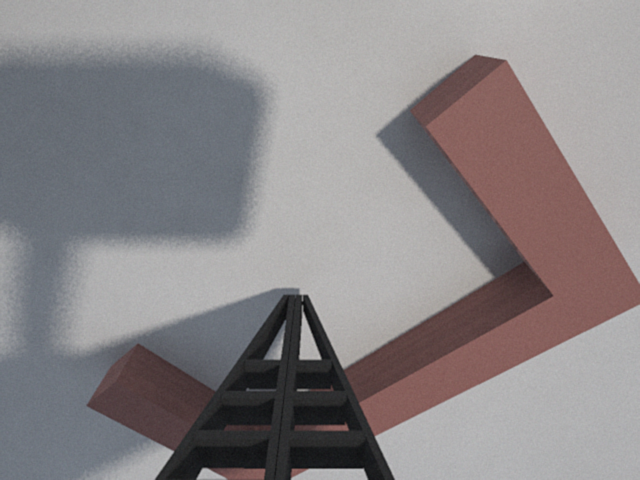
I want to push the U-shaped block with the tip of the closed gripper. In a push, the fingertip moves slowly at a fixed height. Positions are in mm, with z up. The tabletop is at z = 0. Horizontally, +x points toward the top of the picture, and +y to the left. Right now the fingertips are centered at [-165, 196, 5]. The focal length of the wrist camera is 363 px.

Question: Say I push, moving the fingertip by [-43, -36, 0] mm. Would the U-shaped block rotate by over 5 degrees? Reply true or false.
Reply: false

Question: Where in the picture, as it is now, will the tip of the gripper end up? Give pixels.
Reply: [410, 405]

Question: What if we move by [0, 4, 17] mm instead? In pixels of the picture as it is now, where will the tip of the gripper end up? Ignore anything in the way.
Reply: [274, 351]
